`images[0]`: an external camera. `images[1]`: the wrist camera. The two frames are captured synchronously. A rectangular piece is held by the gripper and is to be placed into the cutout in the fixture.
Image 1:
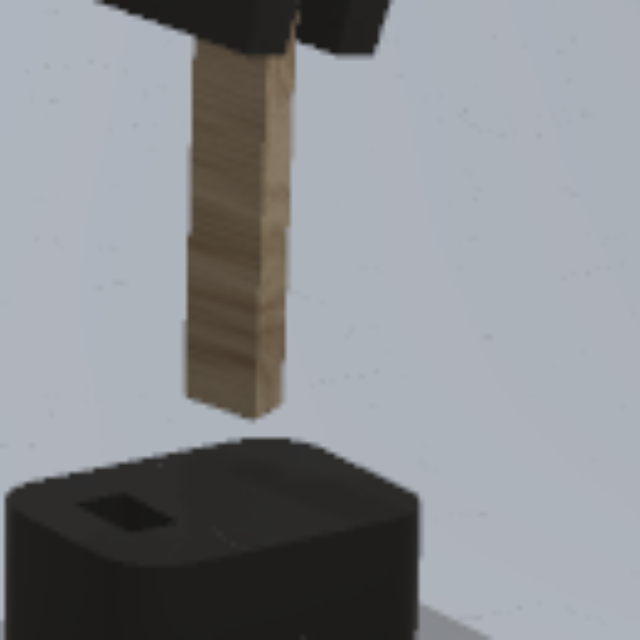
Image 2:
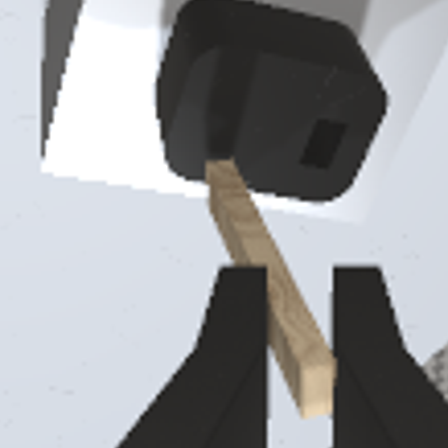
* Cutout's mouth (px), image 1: x=127, y=512
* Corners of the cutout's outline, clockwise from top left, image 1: x=73, y=503, x=123, y=493, x=181, y=522, x=130, y=533
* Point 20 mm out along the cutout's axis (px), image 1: x=130, y=323
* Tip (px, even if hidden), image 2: x=219, y=182
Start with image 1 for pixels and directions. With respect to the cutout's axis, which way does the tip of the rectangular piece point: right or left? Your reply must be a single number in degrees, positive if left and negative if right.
0
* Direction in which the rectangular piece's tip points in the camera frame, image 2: [-0.30, -0.61, 0.74]
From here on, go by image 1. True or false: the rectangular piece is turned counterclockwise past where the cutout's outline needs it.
True
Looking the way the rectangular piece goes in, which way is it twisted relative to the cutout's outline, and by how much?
Counterclockwise, 19°
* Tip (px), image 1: x=233, y=404
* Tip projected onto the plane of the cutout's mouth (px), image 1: x=231, y=458
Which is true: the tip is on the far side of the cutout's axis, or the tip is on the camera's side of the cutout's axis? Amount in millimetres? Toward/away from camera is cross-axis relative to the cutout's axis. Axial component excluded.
17.4 mm to the far side
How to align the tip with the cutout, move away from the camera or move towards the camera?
Towards
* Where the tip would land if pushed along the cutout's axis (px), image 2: x=214, y=163
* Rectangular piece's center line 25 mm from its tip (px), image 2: x=255, y=258
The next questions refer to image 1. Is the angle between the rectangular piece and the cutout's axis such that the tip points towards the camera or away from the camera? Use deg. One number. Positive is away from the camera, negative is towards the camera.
7
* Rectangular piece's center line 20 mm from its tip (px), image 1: x=238, y=227
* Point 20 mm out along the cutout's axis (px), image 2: x=348, y=208
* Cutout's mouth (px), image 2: x=323, y=144
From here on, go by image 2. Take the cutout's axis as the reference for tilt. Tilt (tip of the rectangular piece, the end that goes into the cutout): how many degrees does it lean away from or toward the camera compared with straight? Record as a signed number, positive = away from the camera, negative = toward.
3°
